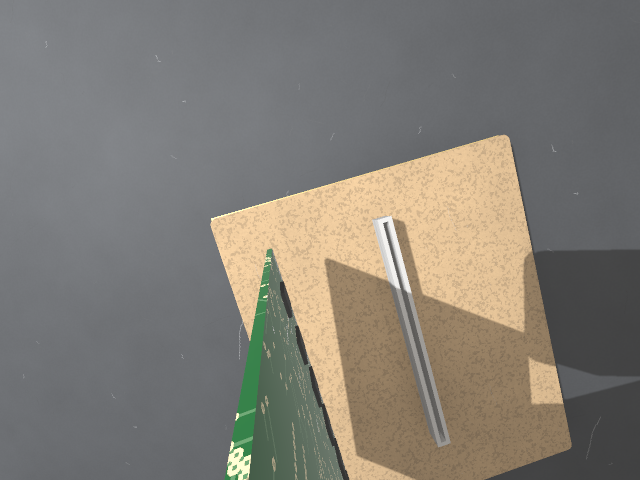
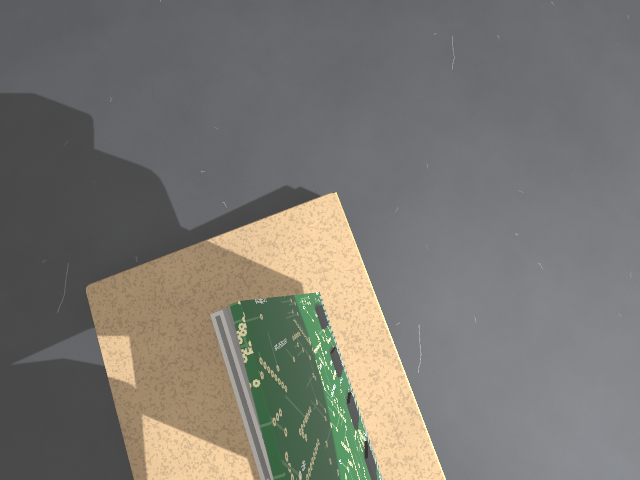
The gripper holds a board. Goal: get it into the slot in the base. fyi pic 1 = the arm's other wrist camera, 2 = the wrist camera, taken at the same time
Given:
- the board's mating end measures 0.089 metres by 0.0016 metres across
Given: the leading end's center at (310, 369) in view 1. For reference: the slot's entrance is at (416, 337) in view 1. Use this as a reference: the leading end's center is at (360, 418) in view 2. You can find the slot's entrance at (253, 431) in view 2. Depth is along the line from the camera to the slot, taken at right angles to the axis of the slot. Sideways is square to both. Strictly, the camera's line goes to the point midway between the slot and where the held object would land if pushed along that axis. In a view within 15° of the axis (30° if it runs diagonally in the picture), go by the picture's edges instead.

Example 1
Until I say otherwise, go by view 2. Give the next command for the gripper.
Swing the board's rear end 6° right and 4° to the far side, pivoting on its leading end. Shift the board 0.0360 m left and 0.0182 m to the far side. Then guide it straight in.
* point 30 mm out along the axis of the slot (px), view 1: (468, 392)
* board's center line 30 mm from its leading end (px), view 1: (326, 459)
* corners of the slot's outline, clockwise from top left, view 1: (384, 227), (389, 226), (445, 436), (440, 438)
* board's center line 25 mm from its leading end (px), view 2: (358, 468)
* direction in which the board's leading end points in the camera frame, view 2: [0.17, 0.18, 0.97]
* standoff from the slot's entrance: 0.0056 m
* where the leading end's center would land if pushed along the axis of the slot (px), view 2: (358, 409)
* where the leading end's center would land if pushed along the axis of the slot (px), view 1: (309, 360)

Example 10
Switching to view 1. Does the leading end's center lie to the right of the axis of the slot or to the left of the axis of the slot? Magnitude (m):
left, 0.0390 m

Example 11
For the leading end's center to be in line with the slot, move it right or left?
right
